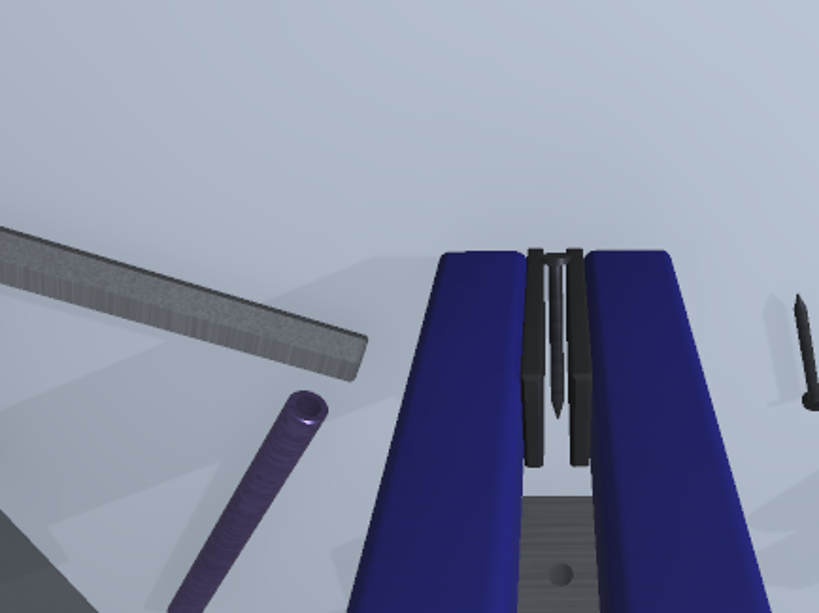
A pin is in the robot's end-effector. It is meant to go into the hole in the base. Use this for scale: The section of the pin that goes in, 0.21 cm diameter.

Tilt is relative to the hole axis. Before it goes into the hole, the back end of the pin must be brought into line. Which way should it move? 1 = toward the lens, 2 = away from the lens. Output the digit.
1
